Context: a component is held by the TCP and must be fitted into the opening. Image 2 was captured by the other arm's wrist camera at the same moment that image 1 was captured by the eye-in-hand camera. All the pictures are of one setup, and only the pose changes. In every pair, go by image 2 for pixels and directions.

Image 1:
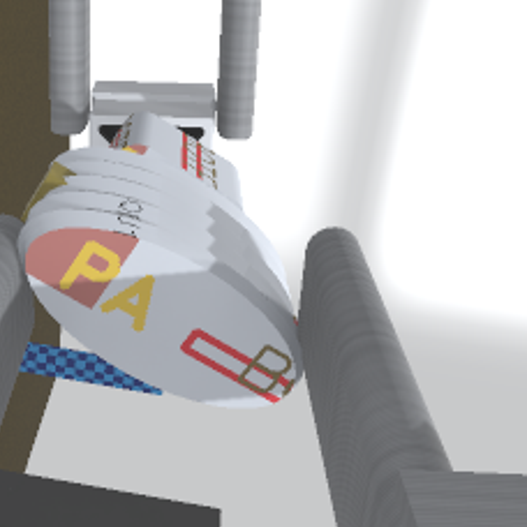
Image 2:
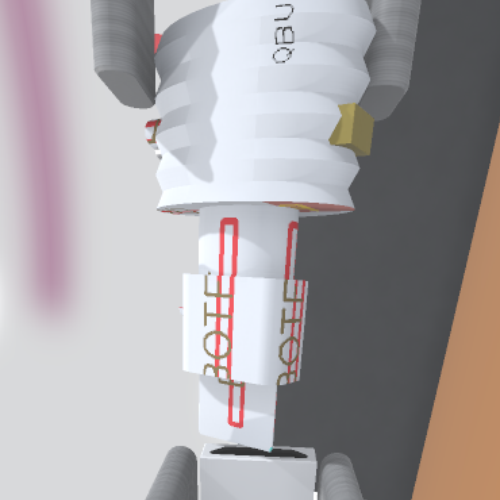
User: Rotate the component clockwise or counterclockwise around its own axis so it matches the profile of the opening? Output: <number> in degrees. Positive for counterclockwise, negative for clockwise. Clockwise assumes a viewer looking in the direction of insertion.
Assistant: +31
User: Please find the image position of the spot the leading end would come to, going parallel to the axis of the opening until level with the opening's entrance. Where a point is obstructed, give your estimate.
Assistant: (237, 450)
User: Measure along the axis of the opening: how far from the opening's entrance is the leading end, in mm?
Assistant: 2.7 mm

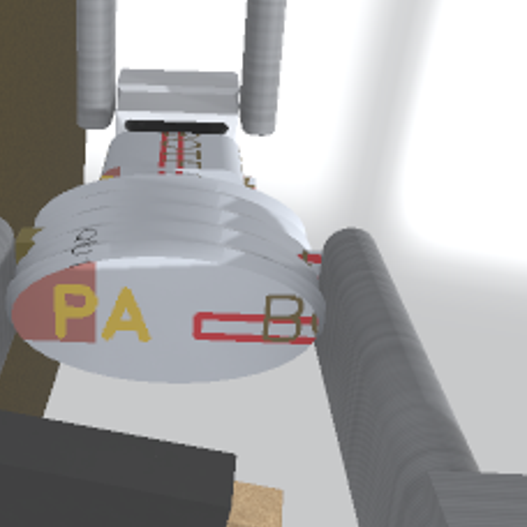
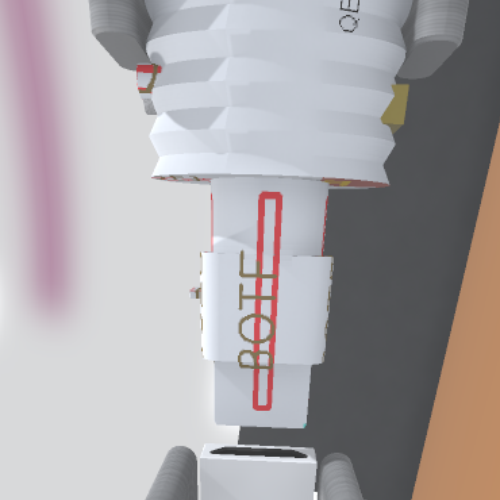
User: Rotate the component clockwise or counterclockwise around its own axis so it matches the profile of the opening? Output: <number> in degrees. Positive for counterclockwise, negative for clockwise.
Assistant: 0
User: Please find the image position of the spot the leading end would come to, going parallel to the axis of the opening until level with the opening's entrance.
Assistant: (258, 451)
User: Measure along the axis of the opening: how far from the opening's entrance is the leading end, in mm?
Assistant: 7.9 mm

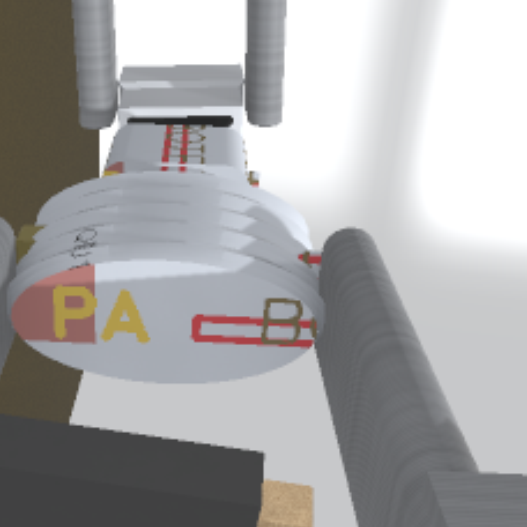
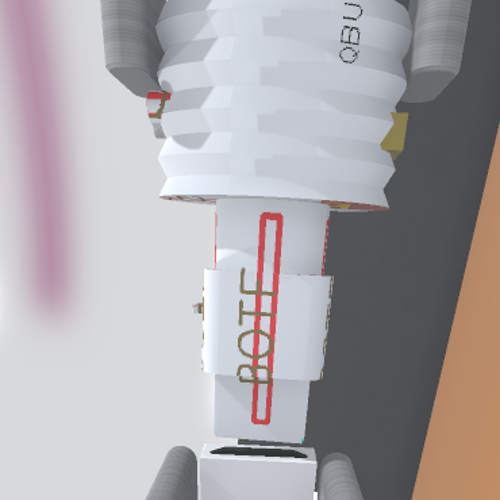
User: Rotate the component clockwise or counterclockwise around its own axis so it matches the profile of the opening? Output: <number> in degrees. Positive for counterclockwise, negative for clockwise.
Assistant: +3
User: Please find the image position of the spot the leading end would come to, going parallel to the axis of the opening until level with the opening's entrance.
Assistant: (258, 451)
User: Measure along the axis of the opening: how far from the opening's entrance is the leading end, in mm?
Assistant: 4.0 mm
